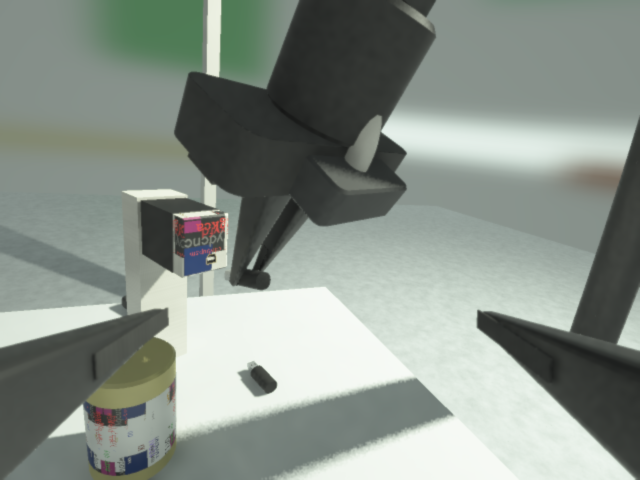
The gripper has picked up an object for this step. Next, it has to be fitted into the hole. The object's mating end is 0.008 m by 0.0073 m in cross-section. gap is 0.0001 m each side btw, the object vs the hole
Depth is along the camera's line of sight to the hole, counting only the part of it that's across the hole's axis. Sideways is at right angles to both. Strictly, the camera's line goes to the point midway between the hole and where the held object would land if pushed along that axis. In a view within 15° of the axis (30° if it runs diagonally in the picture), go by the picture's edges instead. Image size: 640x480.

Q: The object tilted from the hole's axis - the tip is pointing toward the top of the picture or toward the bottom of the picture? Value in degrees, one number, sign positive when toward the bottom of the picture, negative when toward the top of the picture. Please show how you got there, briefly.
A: Tip at (228, 274)
30 mm back along its center line: (253, 279)
If it were straight, that would be at (253, 287)
The difference has a component of 7.3 px toward the top of the picture
At about 1.4 px/mm, that's 7.3 / 1.4 = 5.2 mm
Its rear end leans asin(5.2 / 30) = 10° that way, so its tip points toward the bottom of the picture
Answer: 10
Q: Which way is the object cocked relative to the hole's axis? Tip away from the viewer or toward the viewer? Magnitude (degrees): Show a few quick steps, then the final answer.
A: If it were straight, the object would be seen about 42° from end-on
It's seen about 37° from end-on
Its rear end leans 42 - 37 = 5° toward the viewer, so its tip points away from the viewer
Answer: Away, 5°
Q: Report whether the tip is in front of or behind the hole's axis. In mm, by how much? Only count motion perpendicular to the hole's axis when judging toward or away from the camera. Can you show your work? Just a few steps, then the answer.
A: Tip at (228, 274), hole at (211, 258)
Gap along the axis ≈ 24.3 mm
Pushed straight in, it lands at (210, 264)
Its miss has a component of 2.5 px away from the viewer
Scale that way ≈ 0.98 px/mm
Offset = 2.5 / 0.98 = 2.6 mm
Answer: Behind, 2.6 mm
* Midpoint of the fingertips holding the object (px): (242, 281)
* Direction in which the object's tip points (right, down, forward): [-0.77, -0.06, 0.63]
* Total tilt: 12°
